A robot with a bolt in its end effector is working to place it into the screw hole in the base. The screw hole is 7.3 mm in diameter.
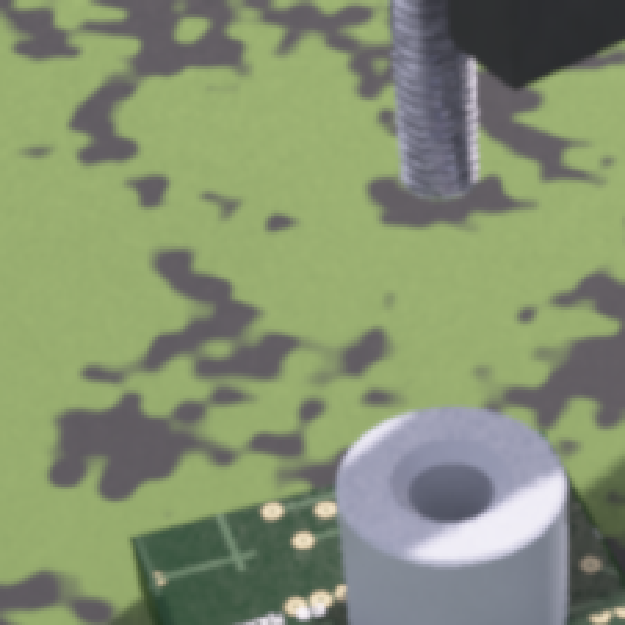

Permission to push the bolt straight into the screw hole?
Yes. It's lined up and straight, so slide it straight in.
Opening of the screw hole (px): (451, 480)
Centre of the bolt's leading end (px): (440, 178)
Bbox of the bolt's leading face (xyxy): [401, 154, 478, 201]
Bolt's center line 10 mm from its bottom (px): (434, 64)
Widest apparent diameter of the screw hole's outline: 87 px
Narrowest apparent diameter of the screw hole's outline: 60 px
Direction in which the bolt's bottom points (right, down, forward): [-0.03, 0.67, 0.74]
